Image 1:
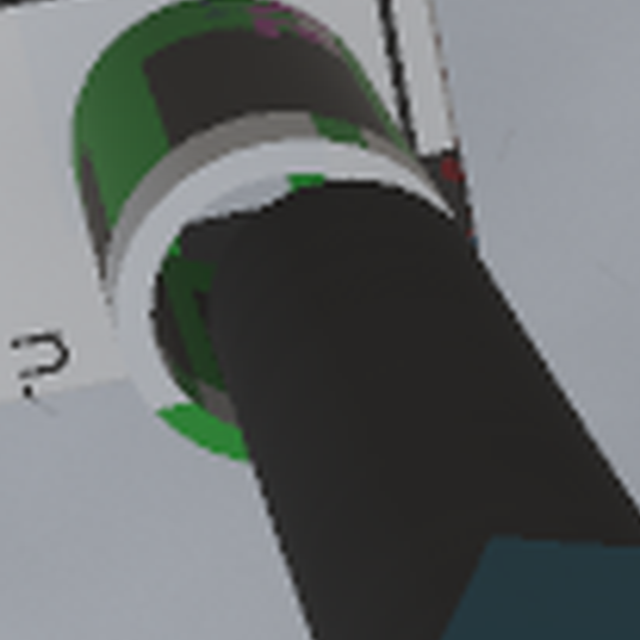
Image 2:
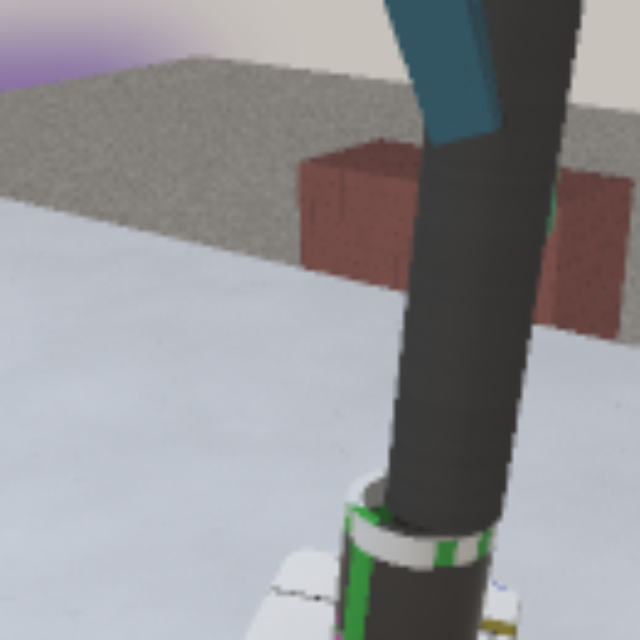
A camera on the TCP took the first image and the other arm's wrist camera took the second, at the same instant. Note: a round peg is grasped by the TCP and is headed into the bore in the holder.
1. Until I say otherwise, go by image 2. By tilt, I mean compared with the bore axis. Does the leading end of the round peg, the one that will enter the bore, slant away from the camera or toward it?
toward
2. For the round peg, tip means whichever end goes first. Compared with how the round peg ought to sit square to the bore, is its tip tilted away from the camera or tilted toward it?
Toward it
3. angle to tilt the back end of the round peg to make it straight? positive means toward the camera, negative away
+2°
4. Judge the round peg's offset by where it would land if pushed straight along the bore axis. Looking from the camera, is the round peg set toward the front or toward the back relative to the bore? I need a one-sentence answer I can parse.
It is set toward the front.
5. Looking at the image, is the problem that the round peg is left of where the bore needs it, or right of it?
It's right of it.
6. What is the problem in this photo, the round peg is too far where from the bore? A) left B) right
B
